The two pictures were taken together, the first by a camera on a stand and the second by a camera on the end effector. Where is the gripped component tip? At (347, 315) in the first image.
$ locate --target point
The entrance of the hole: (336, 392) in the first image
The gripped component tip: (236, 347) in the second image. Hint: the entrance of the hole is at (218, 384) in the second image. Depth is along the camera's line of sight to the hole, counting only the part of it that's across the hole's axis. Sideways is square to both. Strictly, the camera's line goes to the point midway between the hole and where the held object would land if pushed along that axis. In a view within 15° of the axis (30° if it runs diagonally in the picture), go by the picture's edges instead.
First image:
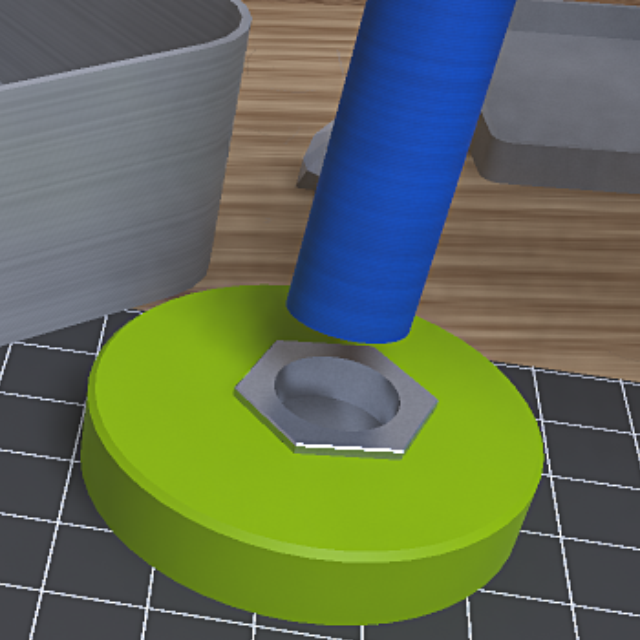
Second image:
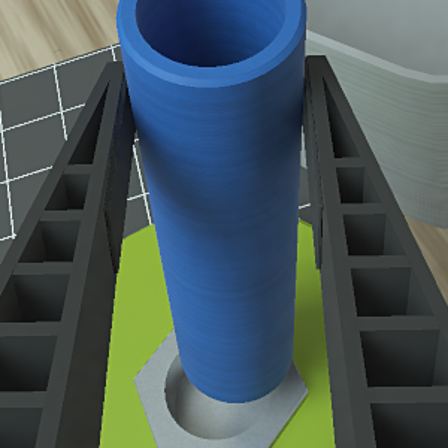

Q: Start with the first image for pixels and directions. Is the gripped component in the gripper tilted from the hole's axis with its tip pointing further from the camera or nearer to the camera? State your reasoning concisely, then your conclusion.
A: Tip at (347, 315)
50 mm back along its center line: (411, 97)
If it were straight, that would be at (400, 108)
The difference has a component of 16.5 px further from the camera
At about 2.03 px/mm, that's 16.5 / 2.03 = 8.1 mm
Its top leans asin(8.1 / 50) = 9° that way, so its tip points nearer to the camera
=> nearer
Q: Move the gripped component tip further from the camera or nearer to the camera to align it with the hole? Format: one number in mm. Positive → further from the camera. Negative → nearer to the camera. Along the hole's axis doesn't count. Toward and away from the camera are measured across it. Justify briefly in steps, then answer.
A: The first image: tip at (347, 315), hole at (336, 392)
The second image: tip at (236, 347), hole at (218, 384)
Let g be the gap along the axis, d the offset away from the first image's camera, and s the offset to the right in the first image
s ≈ -2.0 mm
In the first image it looks 17.6 mm out along the axis: 0.83 g + 0.56 d = 17.6
In the second image it looks 8.3 mm across the axis (right is positive): 0.93 d - 0.37 s = 8.3
Solving: g = 15.7 mm, d = 8.1 mm
=> -8.1
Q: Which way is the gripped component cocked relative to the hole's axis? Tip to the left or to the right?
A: left
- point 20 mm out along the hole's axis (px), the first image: (355, 319)
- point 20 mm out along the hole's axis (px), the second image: (201, 353)
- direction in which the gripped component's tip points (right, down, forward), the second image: [0.06, 0.60, 0.80]
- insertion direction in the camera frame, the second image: [0.22, 0.60, 0.77]
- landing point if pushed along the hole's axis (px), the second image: (247, 371)
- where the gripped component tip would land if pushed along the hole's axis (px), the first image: (333, 371)
